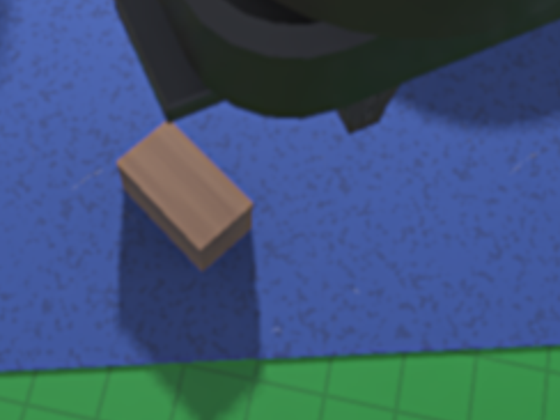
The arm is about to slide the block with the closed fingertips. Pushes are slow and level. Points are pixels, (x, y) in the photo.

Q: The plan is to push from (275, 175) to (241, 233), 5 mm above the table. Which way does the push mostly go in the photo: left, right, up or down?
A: down

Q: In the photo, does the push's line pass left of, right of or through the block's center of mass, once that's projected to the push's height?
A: Right of it

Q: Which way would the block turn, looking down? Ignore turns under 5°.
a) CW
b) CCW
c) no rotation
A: a
